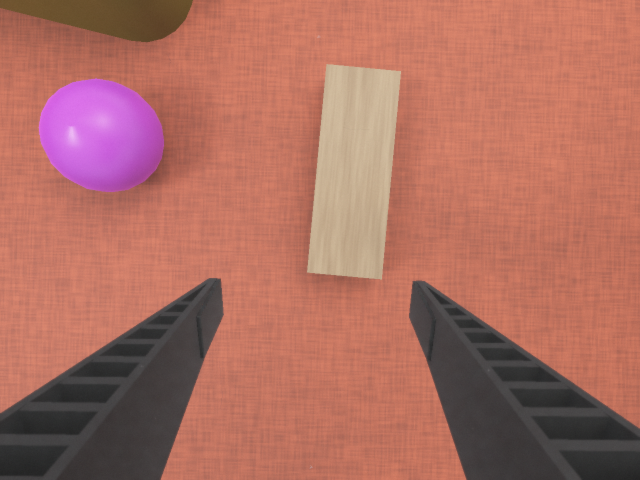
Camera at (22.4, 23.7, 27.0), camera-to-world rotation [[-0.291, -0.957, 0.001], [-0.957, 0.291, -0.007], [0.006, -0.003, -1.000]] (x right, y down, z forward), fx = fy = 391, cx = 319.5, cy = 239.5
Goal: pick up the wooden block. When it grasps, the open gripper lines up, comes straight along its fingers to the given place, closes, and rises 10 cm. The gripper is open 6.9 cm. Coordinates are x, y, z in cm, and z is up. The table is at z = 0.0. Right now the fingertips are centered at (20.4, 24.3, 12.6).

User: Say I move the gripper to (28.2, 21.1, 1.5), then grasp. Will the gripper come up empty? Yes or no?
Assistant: Yes

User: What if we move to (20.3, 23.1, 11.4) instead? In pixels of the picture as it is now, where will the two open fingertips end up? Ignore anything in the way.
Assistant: (261, 285) and (434, 287)

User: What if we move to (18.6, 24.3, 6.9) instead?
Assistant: (259, 314) and (394, 316)

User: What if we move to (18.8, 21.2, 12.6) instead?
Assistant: (318, 314) and (505, 317)

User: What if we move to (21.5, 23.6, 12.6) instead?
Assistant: (234, 262) and (422, 264)
